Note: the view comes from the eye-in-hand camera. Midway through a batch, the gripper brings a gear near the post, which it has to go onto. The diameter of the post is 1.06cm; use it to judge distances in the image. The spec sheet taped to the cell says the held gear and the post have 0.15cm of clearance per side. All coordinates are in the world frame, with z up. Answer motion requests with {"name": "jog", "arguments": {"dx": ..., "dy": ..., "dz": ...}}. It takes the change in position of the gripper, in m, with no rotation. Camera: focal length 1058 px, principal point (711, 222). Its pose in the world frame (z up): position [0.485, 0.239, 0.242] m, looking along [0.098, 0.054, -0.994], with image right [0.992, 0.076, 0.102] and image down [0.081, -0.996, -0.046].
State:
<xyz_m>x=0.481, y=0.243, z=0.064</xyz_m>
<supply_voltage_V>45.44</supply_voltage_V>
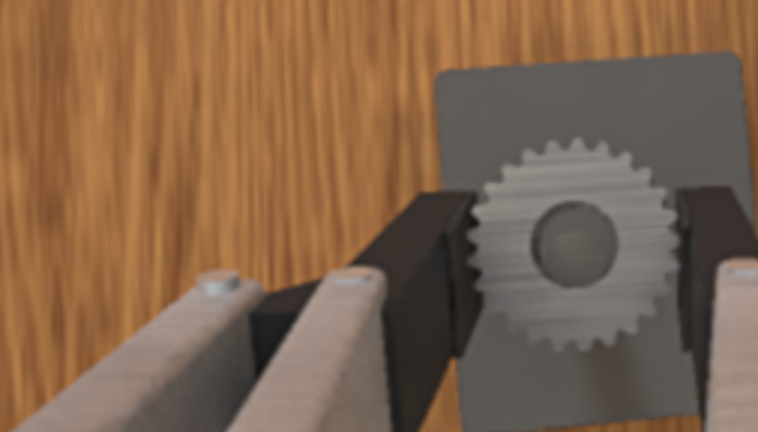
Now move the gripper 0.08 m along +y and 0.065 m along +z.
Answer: {"name": "jog", "arguments": {"dx": 0.000, "dy": 0.080, "dz": 0.065}}

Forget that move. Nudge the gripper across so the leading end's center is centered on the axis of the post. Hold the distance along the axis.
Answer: {"name": "jog", "arguments": {"dx": -0.001, "dy": -0.002, "dz": 0.000}}
